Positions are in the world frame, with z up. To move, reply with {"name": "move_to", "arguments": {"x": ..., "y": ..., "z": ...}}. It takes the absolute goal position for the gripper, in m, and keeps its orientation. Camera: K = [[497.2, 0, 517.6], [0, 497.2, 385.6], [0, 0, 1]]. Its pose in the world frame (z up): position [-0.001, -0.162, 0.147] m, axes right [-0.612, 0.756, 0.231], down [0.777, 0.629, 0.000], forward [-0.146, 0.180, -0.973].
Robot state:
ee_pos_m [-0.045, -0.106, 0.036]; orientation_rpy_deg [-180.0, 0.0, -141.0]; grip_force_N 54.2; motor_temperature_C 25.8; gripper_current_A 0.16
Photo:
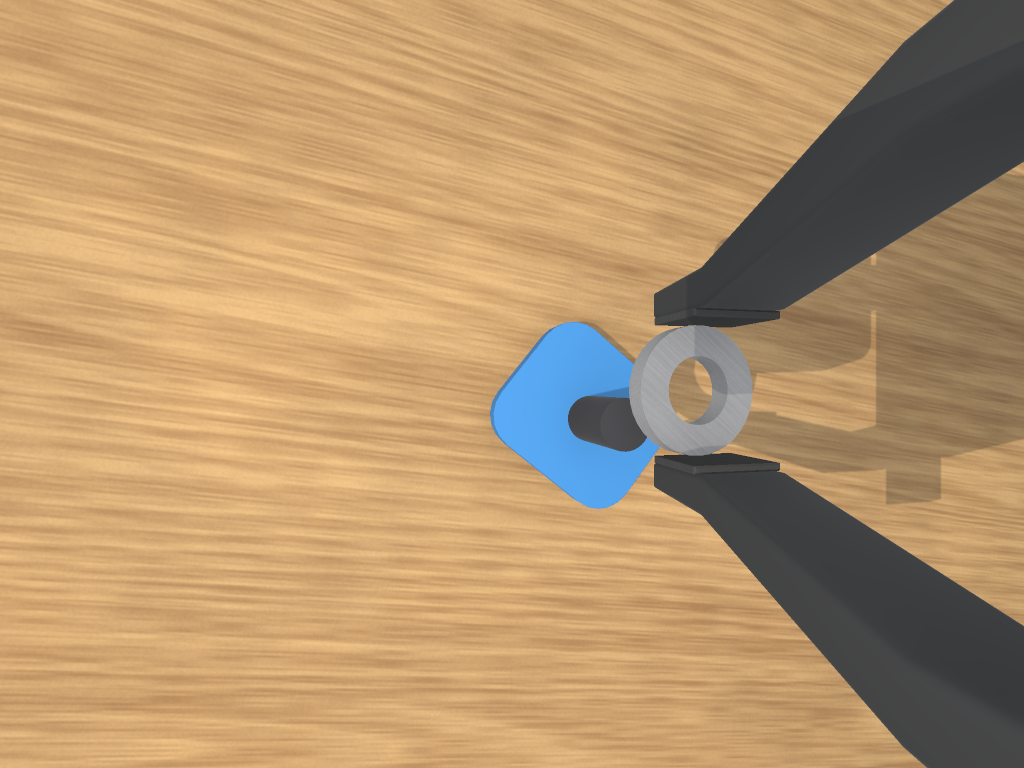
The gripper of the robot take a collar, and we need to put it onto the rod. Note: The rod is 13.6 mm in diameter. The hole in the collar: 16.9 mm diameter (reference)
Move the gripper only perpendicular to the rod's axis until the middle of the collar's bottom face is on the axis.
{"name": "move_to", "arguments": {"x": -0.029, "y": -0.112, "z": 0.036}}
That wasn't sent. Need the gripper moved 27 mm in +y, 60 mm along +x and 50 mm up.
{"name": "move_to", "arguments": {"x": 0.015, "y": -0.079, "z": 0.086}}
